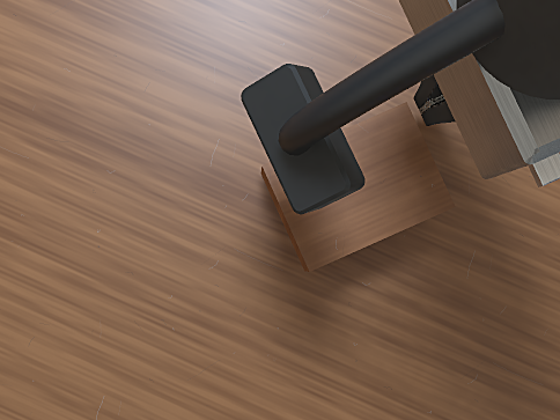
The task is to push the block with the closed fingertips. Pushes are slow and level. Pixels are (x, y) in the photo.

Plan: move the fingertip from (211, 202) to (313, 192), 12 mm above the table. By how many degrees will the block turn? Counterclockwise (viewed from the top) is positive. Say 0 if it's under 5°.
0
